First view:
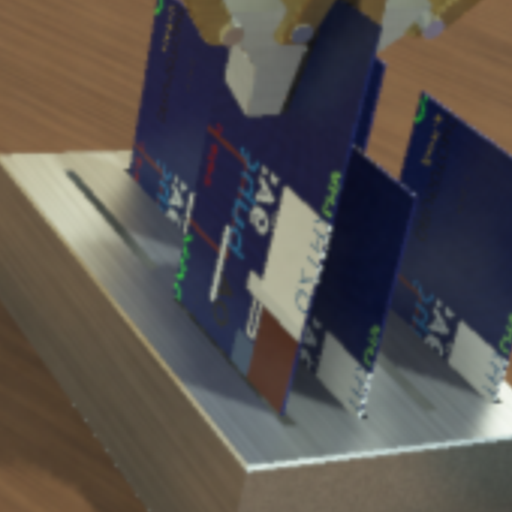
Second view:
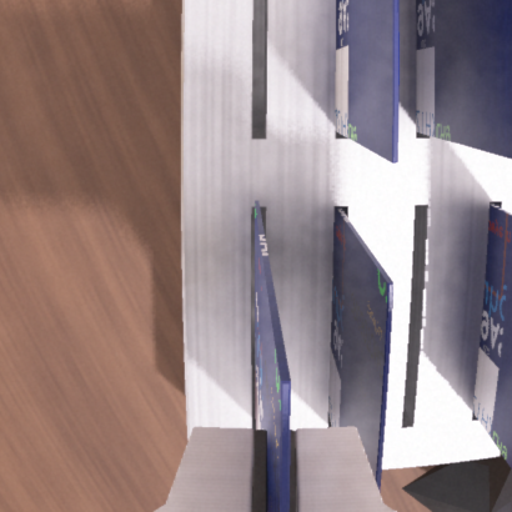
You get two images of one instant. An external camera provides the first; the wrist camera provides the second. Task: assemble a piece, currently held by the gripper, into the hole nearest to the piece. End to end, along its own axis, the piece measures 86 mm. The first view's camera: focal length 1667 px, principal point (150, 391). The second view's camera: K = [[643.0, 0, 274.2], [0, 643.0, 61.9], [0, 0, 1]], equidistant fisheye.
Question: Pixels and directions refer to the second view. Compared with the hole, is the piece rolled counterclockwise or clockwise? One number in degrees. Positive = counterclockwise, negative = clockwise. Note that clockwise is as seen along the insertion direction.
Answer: 0

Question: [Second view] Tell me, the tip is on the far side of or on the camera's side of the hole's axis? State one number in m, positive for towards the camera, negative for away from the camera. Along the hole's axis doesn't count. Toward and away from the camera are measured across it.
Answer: 0.0026

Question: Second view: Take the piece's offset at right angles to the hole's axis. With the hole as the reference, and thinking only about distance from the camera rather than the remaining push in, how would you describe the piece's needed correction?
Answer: Further from the camera

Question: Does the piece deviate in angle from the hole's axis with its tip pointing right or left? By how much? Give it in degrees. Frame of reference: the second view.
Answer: 1° left
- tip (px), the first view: (225, 351)
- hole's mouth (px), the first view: (231, 358)
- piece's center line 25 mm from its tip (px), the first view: (248, 252)
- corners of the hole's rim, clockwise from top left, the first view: (172, 298), (185, 297), (297, 425), (284, 427)
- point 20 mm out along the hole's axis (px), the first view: (248, 278)
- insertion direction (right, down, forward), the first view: [-0.16, 0.85, 0.50]
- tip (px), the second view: (256, 318)
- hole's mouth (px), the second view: (258, 328)
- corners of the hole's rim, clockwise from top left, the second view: (251, 206), (266, 206), (265, 434), (251, 434)
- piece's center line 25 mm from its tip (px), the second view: (260, 365)
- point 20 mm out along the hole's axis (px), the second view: (259, 365)
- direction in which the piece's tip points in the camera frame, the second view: [-0.06, 0.03, 1.00]
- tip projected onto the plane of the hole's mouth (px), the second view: (256, 317)
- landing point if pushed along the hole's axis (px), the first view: (225, 352)

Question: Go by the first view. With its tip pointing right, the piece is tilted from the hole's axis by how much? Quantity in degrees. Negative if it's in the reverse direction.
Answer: -1
